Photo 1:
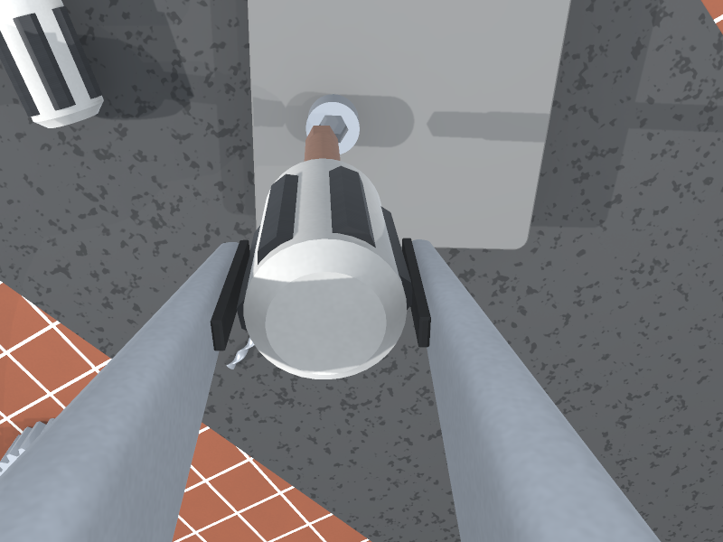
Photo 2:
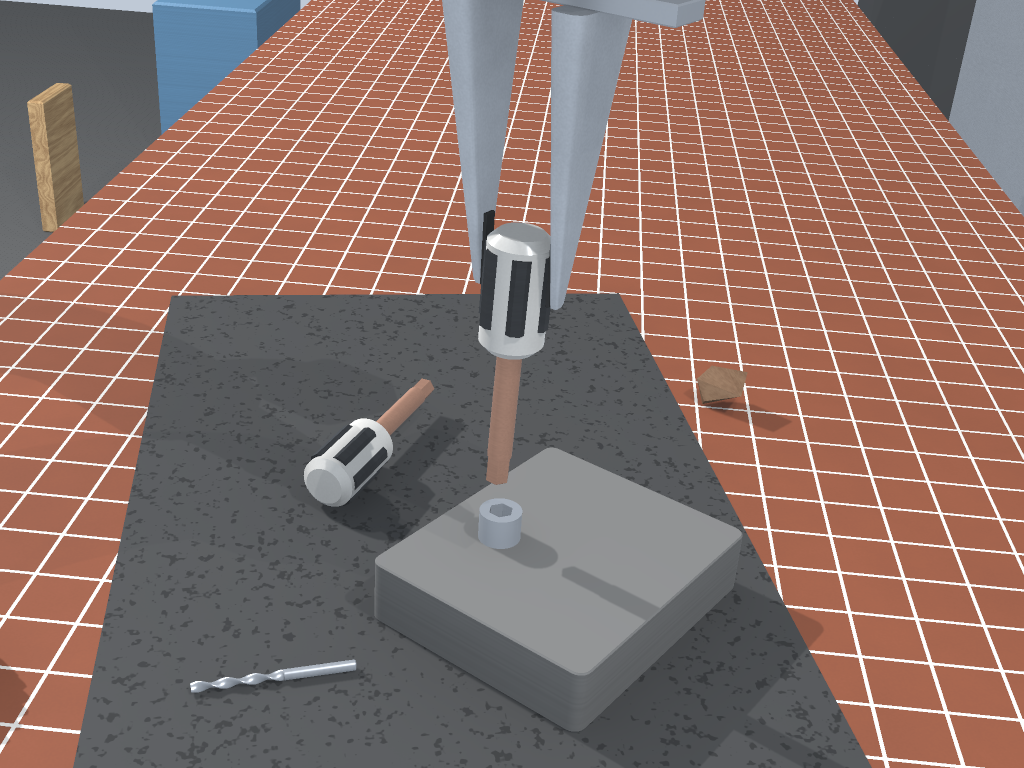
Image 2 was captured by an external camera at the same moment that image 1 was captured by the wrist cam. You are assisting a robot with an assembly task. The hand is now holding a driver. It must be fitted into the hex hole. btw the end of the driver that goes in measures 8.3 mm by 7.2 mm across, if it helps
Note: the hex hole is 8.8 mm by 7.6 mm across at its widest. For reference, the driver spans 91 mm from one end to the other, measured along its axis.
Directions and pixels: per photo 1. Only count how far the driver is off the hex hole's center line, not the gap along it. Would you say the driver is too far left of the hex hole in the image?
Yes
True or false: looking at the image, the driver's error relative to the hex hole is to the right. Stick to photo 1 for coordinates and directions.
False
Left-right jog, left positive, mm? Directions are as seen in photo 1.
-2.7 mm
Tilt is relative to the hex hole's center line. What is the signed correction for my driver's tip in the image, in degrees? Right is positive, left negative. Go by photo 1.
2°
